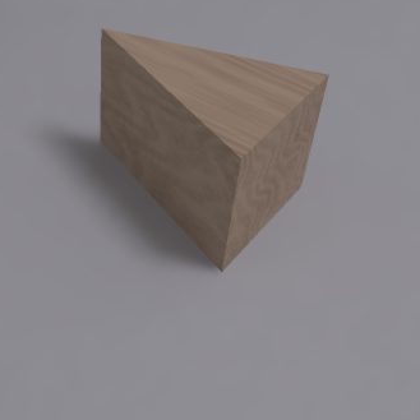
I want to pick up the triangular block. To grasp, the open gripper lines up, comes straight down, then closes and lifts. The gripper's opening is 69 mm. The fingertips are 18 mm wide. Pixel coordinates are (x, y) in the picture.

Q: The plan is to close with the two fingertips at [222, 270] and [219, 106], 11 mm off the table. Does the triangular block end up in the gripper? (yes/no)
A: yes
